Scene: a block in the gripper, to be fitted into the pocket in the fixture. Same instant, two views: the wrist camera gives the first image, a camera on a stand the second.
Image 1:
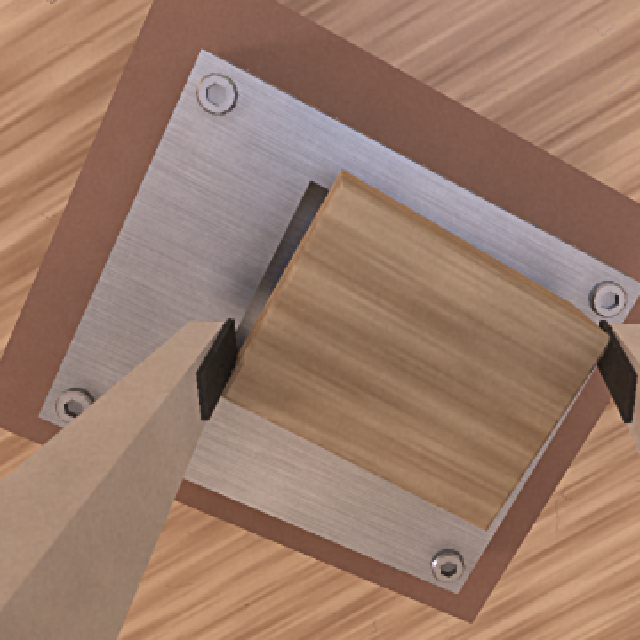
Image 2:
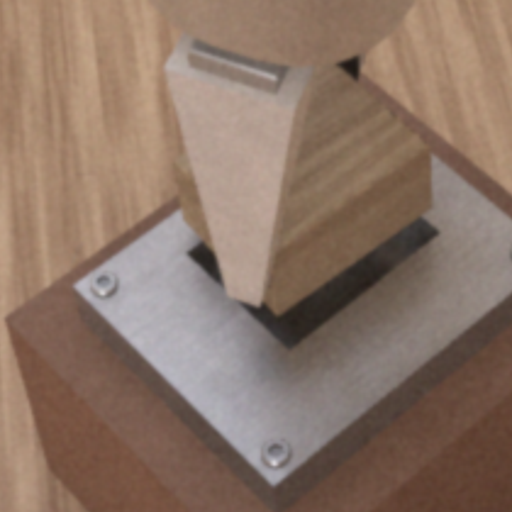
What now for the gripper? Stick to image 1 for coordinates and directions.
Roll the block 3° counterclockwise, as seen from its tail end. Shift the block 4.5 mm left and 1.9 mm away from the camera. Then push it straight in.
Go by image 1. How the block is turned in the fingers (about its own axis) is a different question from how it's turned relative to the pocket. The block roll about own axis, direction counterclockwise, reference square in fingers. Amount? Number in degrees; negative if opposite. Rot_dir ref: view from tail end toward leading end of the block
-31
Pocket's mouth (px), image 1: [383, 333]
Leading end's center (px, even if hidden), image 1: [406, 326]
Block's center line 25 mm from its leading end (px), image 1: [419, 368]
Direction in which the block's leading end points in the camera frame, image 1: [-0.08, -0.25, 0.96]
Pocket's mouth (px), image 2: [313, 242]
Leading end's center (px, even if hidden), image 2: [308, 215]
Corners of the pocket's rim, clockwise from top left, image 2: [185, 253], [335, 143], [441, 232], [289, 350]
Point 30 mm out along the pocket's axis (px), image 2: [307, 167]
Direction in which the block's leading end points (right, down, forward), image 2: [0.04, 0.67, 0.74]
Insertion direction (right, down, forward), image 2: [0.02, 0.66, 0.75]
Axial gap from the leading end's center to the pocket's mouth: 4.8 mm
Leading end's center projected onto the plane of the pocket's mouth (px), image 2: [309, 227]
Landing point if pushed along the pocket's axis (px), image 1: [405, 319]
